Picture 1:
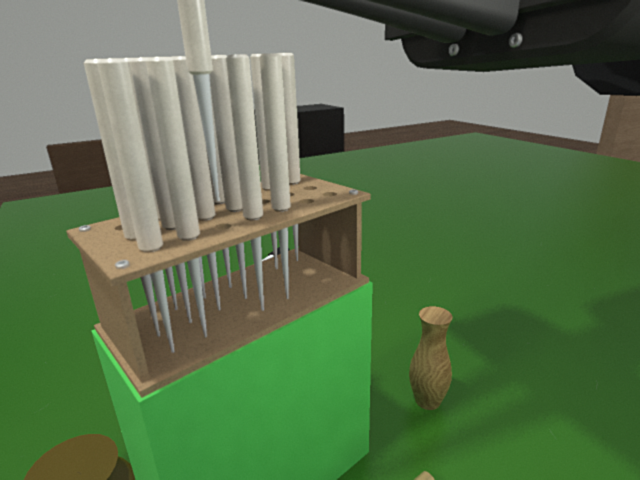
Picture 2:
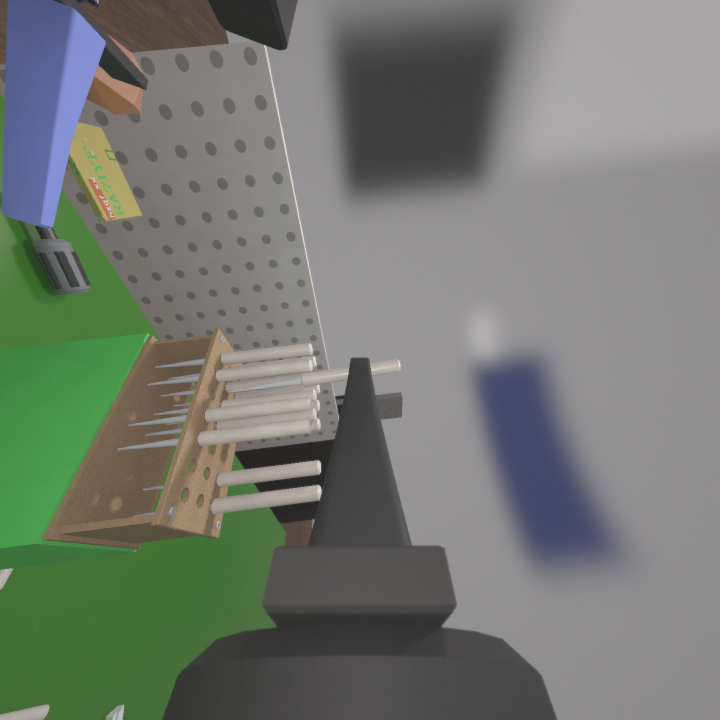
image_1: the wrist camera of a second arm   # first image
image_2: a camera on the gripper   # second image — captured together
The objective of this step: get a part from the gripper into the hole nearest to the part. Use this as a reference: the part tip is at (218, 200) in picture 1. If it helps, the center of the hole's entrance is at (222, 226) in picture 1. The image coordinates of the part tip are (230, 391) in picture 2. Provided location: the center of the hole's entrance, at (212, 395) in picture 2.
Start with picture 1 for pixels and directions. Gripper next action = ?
Swing the part's back end 2.2° away from the camera, pivoting on its leading end. Move the part 0.5 mm away from the camera. Then push it straight in.
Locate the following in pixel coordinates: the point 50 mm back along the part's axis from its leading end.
(198, 54)
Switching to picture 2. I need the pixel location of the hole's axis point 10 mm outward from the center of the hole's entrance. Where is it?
(229, 393)
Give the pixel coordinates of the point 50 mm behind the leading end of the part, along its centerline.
(311, 379)
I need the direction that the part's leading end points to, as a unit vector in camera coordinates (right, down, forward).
[-0.99, 0.15, -0.01]
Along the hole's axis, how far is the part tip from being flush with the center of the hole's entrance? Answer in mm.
10.6 mm
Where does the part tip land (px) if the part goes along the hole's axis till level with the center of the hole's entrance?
(212, 393)
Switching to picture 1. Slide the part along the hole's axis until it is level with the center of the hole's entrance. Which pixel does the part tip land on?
(221, 227)
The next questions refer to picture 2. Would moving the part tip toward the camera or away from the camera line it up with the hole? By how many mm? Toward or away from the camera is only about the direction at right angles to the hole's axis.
Toward, 0.2 mm
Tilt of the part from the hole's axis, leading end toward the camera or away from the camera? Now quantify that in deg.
Away, 0.9°
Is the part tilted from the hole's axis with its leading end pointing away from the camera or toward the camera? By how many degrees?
Away, 0.9°
